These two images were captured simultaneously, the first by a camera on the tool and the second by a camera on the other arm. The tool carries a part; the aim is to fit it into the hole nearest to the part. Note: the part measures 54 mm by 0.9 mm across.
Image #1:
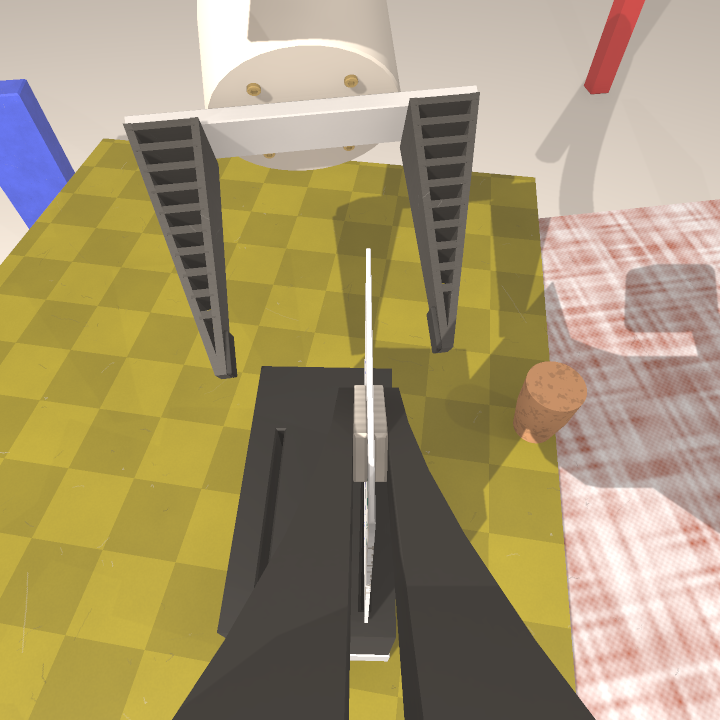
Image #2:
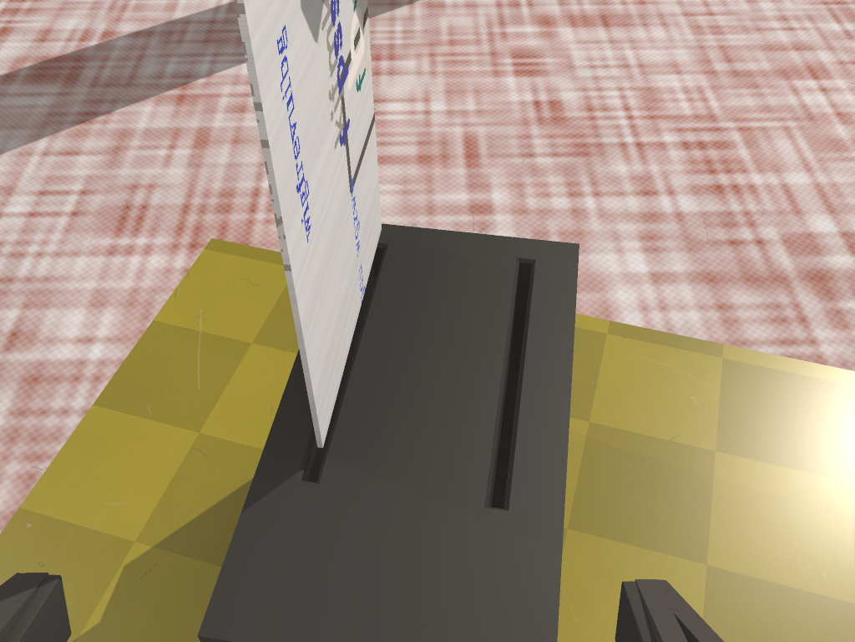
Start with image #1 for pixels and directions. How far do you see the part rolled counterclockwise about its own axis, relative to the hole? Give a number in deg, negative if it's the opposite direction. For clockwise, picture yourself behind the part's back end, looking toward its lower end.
1

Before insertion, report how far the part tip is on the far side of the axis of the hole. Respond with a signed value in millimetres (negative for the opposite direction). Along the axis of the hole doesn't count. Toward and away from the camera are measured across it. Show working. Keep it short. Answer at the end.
Image #1: lower end at (365, 524), hole at (366, 511)
Image #2: lower end at (353, 325), hole at (347, 347)
Let g be the gap along the axis, d the offset away from image #1's camera, and s the offset to the right in image #1
s ≈ -0.1 mm
In image #1 it looks -3.7 mm out along the axis: 0.32 g + 0.95 d = -3.7
In image #2 it looks 3.9 mm out along the axis: 0.66 g - 0.71 d + 0.24 s = 3.9
Solving: g = 1.3 mm, d = -4.3 mm
Answer: -4.3
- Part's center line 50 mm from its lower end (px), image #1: (367, 453)
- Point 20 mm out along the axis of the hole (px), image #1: (366, 487)
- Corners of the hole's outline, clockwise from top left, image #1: (363, 431), (371, 431), (369, 609), (360, 609)
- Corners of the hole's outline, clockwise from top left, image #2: (372, 244), (384, 245), (315, 480), (300, 478)
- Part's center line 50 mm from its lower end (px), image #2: (327, 81)
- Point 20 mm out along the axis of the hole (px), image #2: (338, 267)
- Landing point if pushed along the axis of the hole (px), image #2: (354, 330)
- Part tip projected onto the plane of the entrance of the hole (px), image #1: (365, 525)
